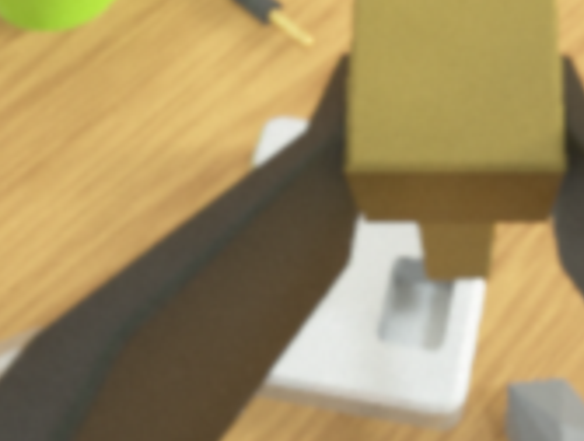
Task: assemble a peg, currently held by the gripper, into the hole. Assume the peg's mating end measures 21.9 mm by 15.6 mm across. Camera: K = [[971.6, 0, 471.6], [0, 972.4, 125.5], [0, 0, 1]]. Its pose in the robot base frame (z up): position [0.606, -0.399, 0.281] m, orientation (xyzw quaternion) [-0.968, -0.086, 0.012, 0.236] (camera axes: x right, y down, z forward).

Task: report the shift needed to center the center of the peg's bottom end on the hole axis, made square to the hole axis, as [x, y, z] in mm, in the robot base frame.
[-9.7, -6.7, 0.0]
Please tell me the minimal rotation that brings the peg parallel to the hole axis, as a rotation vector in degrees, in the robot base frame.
[-7, -1, 0]
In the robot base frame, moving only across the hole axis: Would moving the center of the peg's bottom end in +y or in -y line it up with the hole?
-y
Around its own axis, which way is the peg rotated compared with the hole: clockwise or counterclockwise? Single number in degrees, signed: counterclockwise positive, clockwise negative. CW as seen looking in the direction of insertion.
10
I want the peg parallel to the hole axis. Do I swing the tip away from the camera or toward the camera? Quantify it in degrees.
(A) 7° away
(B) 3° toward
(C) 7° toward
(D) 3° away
C
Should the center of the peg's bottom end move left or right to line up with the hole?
left
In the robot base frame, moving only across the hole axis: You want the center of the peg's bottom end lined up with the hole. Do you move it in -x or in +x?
-x
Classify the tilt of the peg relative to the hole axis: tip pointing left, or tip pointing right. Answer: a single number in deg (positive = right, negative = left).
1
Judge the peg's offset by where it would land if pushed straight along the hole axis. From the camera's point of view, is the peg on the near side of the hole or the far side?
The far side.
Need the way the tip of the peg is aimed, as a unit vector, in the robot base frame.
[-0.01, 0.12, -0.99]
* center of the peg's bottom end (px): (458, 235)
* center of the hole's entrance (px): (417, 302)
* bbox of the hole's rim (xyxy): [374, 253, 459, 353]
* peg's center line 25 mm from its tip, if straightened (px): (458, 194)
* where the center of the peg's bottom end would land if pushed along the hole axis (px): (457, 285)
